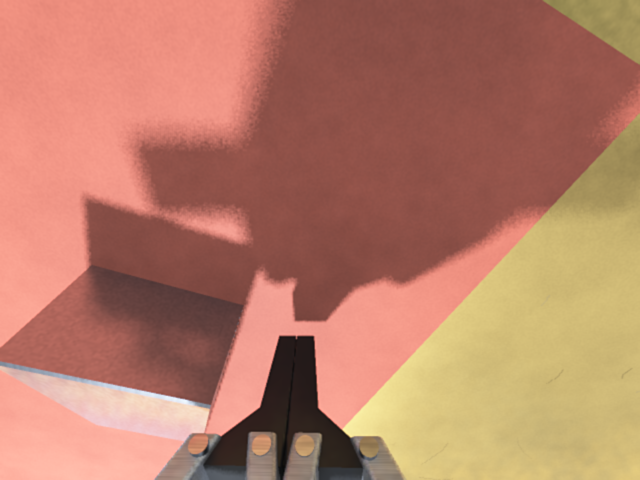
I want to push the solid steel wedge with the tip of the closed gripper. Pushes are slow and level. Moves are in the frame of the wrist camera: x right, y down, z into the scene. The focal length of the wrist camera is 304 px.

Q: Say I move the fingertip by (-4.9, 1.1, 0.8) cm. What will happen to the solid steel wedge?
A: It slides, and turns counterclockwise by about 25° (seen from above).

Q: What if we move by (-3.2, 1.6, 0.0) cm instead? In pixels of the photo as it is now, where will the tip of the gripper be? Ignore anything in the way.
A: (206, 394)

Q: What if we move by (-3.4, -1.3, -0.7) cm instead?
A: (192, 317)

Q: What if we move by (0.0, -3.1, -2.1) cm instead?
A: (292, 268)

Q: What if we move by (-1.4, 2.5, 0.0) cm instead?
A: (258, 420)
